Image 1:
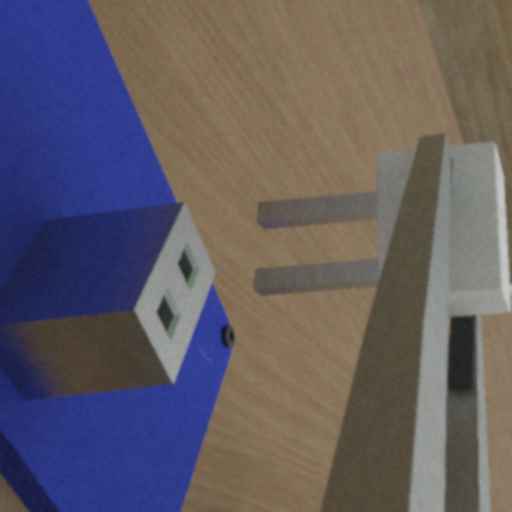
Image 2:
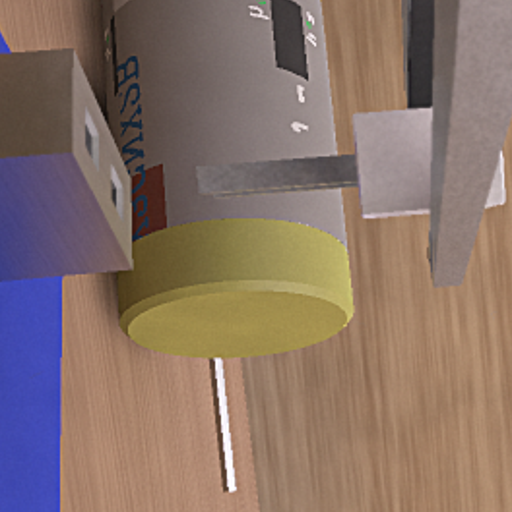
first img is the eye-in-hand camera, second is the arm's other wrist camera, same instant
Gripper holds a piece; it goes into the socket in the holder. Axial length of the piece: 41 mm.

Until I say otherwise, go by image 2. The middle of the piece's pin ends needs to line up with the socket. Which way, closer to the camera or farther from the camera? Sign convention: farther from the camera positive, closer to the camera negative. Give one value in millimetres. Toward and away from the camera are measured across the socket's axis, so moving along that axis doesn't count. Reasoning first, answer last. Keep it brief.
Image 2: tip at [207, 183], socket at [105, 167]
Image 1: tip at [259, 248], socket at [179, 289]
Let g be the gap along the axis, d the offset away from image 2's camera, and s the offset downward in image 2
s ≈ 3.3 mm
In image 2 it looks 13.6 mm out along the axis: 0.98 g + 0.22 d = 13.6
In image 1 it looks -5.2 mm across the axis (down is positive): -0.96 d + 0.28 s = -5.2
Solving: g = 12.4 mm, d = 6.4 mm
So: -6.4
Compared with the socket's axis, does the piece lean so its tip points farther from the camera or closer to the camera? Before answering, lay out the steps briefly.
If it were straight, the piece would be seen about 83° from end-on
It's seen about 81° from end-on
Its rear end leans 83 - 81 = 2° closer to the camera, so its tip points farther from the camera
So: farther
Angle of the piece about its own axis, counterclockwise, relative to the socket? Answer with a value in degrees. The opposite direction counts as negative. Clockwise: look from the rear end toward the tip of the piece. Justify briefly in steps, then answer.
Across its tip, its midline runs from [205, 170] to [208, 196]
Matched to the socket, that would run from [207, 173] to [207, 194]
So it's rolled about 32° counterclockwise
So: 32
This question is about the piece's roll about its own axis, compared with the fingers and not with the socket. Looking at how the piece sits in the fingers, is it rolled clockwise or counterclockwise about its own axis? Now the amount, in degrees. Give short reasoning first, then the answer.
Across its tip, its midline runs from [205, 170] to [208, 196]
Square in the fingers, that would run from [207, 173] to [207, 194]
So it's rolled about 32° counterclockwise
So: counterclockwise, 32 degrees
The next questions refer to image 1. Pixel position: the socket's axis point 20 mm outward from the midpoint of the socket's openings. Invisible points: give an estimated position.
[297, 275]
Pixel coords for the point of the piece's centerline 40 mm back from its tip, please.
[495, 228]
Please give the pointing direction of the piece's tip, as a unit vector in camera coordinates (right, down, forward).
[-0.99, 0.08, 0.10]
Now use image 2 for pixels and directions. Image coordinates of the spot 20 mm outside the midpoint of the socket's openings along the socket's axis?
[253, 155]
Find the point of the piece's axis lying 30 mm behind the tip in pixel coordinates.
[414, 166]
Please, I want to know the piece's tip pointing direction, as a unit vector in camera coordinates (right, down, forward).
[-1.00, 0.09, -0.04]
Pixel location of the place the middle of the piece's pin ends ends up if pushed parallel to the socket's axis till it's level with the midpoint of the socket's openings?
[119, 191]
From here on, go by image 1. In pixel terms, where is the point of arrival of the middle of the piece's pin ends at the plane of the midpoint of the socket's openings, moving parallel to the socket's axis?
[188, 257]
